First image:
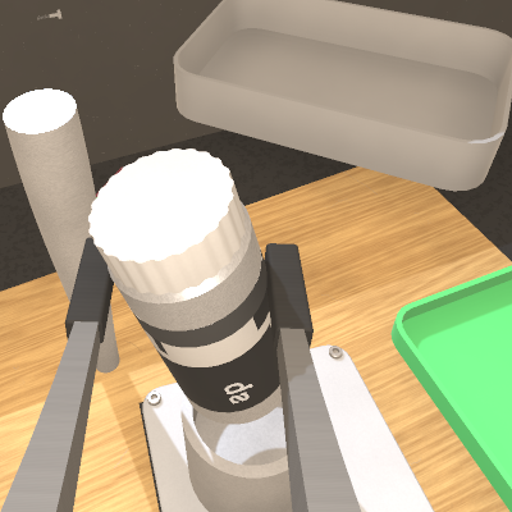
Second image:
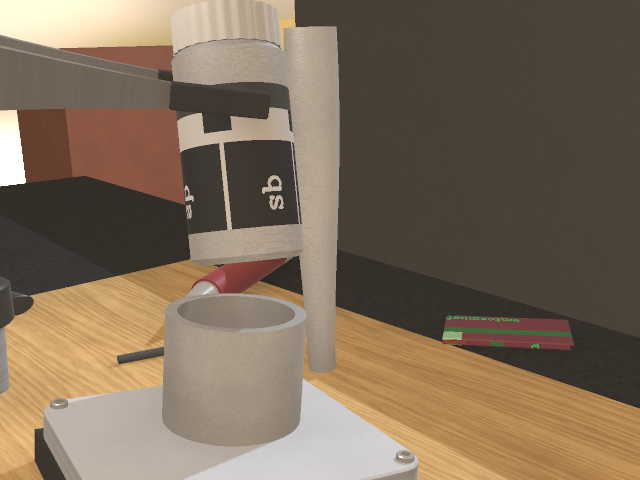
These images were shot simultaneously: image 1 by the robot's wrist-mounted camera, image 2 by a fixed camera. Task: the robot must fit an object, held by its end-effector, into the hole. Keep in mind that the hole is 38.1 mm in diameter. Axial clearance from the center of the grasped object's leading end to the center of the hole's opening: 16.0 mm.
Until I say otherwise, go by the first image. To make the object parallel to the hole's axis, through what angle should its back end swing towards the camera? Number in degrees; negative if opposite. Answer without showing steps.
-6
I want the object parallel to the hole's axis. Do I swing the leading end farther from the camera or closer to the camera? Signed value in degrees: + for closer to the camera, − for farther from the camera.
6
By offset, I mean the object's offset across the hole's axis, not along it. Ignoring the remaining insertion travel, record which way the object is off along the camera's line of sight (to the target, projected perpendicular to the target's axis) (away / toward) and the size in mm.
Away, 3.6 mm
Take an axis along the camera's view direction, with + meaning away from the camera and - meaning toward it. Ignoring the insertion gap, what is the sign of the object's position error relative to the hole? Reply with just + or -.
+
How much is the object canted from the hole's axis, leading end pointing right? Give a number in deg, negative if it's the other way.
12
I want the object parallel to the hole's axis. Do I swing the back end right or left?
Right
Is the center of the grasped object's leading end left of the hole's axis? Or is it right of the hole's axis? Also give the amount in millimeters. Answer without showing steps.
Left, 3.4 mm
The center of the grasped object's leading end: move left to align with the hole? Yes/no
No
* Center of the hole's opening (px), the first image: (250, 407)
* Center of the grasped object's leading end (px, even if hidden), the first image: (238, 369)
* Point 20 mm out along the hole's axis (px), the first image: (249, 371)
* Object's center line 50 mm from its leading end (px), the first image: (195, 277)
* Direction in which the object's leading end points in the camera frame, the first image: [0.28, 0.70, 0.66]
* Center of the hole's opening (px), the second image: (236, 311)
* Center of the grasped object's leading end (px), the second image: (248, 260)
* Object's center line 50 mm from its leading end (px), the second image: (233, 108)
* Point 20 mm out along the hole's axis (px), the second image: (239, 250)
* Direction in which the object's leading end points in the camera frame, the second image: [0.10, 1.00, 0.00]
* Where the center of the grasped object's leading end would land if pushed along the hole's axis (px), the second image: (246, 308)
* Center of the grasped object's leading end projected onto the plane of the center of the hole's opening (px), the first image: (239, 397)
